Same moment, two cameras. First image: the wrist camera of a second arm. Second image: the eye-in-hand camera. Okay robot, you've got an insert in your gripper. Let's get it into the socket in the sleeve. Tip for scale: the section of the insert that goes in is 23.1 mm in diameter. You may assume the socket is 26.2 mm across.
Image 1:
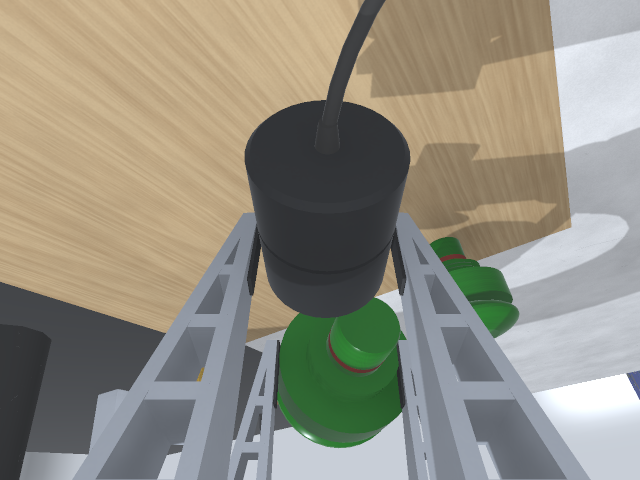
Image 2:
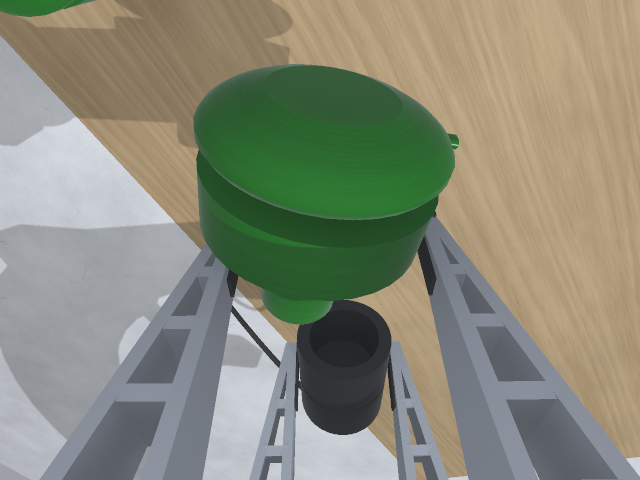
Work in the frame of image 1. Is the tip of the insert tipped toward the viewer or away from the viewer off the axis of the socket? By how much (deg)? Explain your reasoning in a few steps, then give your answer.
Tip at [369, 323]
50 mm back along its center line: [340, 372]
If it were straight, that would be at [358, 372]
The difference has a component of 4.0 px toward the viewer
At about 2.21 px/mm, that's 4.0 / 2.21 = 1.8 mm
Its back end leans asin(1.8 / 50) = 2° that way, so its tip points away from the viewer
Answer: 2° away

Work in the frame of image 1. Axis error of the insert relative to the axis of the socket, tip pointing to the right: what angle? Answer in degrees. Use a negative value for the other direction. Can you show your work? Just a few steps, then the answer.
Tip at [369, 323]
50 mm back along its center line: [340, 372]
If it were straight, that would be at [358, 372]
The difference has a component of 18.6 px to the left
At about 2.25 px/mm, that's 18.6 / 2.25 = 8.3 mm
Its back end leans asin(8.3 / 50) = 10° that way, so its tip points to the right
Answer: 10

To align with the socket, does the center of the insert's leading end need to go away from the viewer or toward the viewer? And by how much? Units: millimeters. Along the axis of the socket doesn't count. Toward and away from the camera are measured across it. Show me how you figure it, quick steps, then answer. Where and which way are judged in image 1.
Image 1: tip at [369, 323], socket at [325, 264]
Image 2: tip at [297, 295], socket at [343, 336]
Let g be the gap along the axis, d the offset away from image 1's camera, and s the offset to the right in image 1
s ≈ 16.5 mm
In image 1 it looks 20.4 mm out along the axis: 0.55 g - 0.83 d + 0.1 s = 20.4
In image 2 it looks 11.7 mm out along the axis: 0.58 g + 0.8 d - 0.18 s = 11.7
Solving: g = 29.5 mm, d = -3.0 mm
Answer: 3.0 mm away

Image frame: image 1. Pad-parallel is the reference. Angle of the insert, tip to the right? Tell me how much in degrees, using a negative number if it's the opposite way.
10

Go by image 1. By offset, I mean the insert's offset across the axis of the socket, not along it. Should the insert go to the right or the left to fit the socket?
It should go to the left.

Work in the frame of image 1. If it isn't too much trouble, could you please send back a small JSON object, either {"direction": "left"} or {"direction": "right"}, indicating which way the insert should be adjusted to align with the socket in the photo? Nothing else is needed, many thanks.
{"direction": "left"}
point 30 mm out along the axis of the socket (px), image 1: [324, 310]
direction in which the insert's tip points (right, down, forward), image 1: [0.17, -0.60, -0.78]
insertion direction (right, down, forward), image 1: [0.00, -0.60, -0.80]
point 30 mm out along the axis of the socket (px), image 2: [346, 282]
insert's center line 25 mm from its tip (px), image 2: [307, 238]
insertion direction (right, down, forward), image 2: [0.01, 0.75, 0.66]
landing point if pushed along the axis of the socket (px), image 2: [301, 348]
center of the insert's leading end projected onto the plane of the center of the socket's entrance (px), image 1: [379, 279]
